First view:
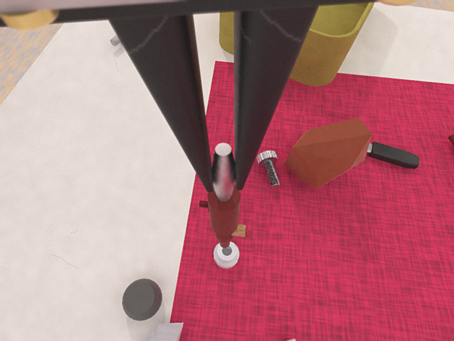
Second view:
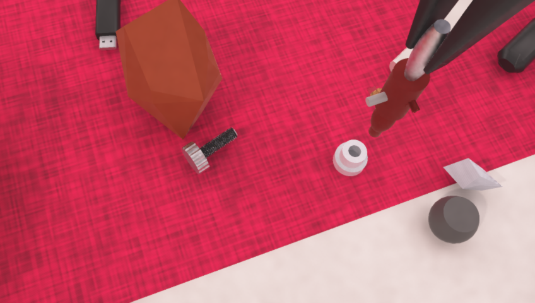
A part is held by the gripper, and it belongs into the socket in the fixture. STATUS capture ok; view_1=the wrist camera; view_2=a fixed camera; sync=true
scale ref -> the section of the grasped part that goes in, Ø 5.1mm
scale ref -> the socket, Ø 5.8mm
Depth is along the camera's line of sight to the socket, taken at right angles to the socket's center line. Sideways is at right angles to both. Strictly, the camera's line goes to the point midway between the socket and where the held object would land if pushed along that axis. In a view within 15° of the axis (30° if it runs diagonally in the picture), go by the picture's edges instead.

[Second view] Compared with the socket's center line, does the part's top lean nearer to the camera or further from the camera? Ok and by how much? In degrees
nearer, 5°
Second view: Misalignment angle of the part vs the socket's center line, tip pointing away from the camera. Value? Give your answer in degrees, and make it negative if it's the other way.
+5
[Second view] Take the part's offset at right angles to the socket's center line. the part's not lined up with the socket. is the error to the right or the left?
to the right
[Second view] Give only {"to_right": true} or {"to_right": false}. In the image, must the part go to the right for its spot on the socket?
{"to_right": false}
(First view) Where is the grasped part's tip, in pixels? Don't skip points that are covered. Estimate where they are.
(224, 243)
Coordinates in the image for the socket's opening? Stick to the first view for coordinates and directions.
(227, 250)
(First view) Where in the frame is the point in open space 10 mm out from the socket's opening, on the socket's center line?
(227, 246)
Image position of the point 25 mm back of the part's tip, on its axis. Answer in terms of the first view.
(224, 223)
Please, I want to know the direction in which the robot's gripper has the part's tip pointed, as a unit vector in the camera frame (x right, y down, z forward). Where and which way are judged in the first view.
[0.01, 0.54, 0.84]
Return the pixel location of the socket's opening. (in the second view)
(354, 151)
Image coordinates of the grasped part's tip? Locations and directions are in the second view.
(374, 131)
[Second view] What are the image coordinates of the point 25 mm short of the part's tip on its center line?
(390, 106)
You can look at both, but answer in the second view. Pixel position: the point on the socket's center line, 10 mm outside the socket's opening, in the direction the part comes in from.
(360, 142)
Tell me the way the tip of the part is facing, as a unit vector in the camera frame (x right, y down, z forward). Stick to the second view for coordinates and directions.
[-0.03, 0.32, 0.95]
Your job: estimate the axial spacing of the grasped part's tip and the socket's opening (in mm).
23.0 mm
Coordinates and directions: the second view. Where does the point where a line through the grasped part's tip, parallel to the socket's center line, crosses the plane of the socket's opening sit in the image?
(360, 153)
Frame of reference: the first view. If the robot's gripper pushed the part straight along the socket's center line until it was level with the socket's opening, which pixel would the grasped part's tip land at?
(223, 254)
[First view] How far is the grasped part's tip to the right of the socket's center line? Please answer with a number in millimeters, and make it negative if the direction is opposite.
-2.2
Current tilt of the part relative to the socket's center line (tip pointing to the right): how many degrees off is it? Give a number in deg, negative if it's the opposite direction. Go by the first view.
+3
